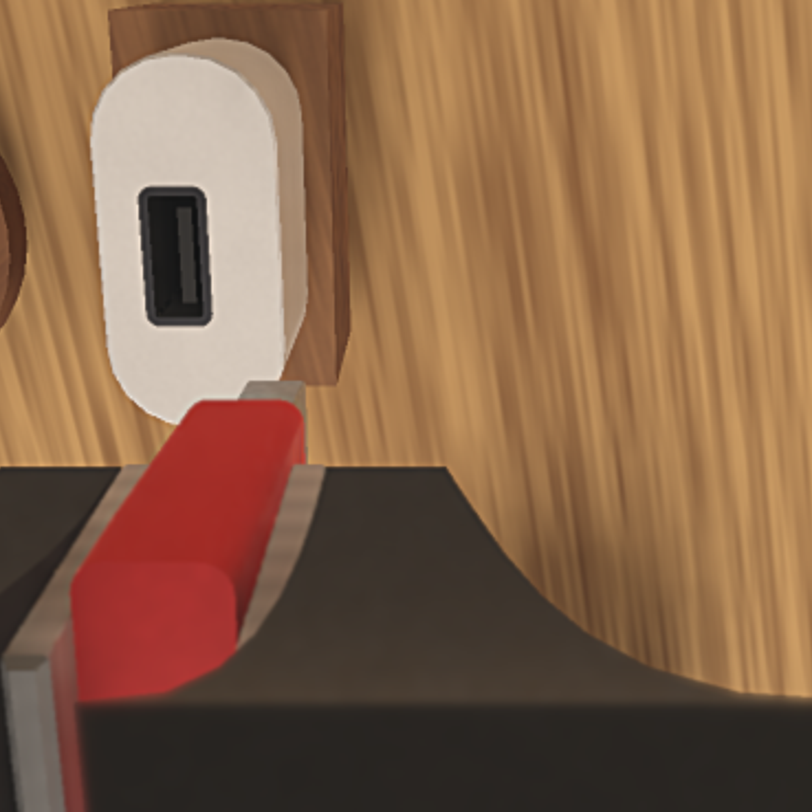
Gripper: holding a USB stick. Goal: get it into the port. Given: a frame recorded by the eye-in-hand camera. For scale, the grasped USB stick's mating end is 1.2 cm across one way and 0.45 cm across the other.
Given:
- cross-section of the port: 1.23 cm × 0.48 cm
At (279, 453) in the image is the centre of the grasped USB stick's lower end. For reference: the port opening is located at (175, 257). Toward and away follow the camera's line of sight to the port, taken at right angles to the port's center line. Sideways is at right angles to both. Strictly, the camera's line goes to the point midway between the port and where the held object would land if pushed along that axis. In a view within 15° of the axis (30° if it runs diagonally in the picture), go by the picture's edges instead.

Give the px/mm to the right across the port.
10.5
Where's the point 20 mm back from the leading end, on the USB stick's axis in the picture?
(225, 576)
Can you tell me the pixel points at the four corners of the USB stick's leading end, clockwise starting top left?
(247, 379), (306, 379), (310, 525), (253, 524)
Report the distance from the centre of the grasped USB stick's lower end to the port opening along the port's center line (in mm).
25.8
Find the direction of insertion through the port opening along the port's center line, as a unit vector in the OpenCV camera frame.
[0.00, -0.27, 0.96]
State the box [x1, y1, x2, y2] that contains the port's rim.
[146, 195, 204, 318]
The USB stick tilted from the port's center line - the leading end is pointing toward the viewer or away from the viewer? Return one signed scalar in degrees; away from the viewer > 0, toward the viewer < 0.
1
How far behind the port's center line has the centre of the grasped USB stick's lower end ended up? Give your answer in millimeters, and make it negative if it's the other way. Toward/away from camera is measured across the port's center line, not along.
0.9
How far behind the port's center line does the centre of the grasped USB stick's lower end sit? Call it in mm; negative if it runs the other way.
0.9
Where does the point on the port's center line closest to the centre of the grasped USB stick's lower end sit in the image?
(98, 342)
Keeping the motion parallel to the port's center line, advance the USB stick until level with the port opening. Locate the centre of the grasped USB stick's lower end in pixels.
(315, 346)
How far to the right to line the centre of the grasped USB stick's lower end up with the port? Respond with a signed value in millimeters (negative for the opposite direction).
-16.1
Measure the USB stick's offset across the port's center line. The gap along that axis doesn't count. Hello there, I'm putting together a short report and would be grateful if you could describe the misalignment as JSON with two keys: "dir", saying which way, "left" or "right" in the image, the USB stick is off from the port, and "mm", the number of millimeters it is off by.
{"dir": "right", "mm": 16.1}
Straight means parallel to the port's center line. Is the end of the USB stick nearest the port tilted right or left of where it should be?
right
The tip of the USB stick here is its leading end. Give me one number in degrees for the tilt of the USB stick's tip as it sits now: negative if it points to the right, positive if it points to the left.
-2°
